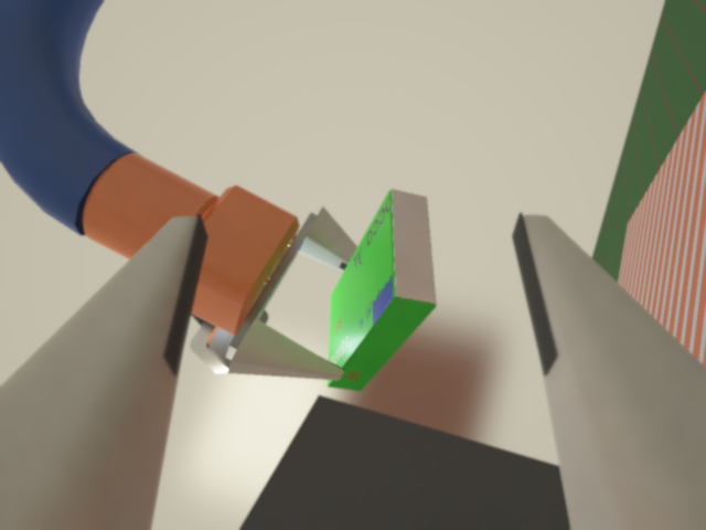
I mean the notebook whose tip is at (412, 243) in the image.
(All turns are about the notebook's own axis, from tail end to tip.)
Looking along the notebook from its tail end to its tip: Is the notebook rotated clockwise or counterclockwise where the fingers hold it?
Clockwise
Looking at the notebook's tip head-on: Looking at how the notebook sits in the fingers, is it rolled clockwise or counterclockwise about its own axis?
Counterclockwise
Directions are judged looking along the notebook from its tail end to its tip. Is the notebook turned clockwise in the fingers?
Yes
